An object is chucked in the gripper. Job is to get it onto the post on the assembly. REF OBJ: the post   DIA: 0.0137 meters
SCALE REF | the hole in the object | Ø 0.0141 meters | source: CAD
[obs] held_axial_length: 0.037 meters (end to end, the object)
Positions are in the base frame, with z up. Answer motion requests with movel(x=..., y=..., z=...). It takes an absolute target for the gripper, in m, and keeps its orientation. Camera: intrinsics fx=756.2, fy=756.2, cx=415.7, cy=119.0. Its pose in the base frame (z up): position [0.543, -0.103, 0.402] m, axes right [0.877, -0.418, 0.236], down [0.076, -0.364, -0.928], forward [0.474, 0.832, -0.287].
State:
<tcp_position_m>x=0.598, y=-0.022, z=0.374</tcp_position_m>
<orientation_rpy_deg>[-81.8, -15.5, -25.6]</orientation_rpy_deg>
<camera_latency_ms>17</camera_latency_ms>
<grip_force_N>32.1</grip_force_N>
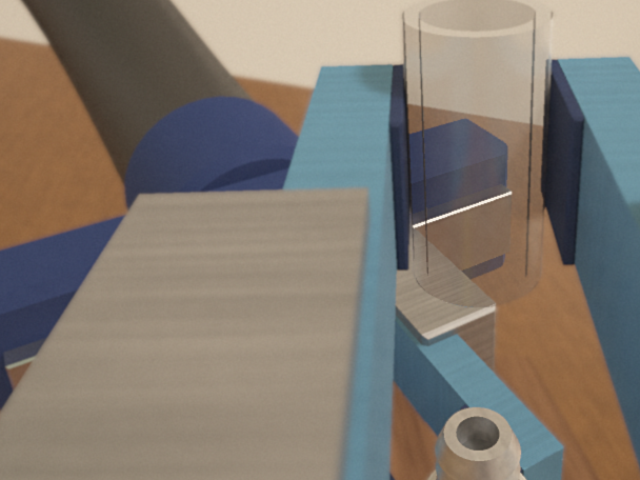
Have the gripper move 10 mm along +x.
movel(x=0.608, y=-0.022, z=0.374)
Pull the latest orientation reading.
[-81.8, -15.5, -25.6]
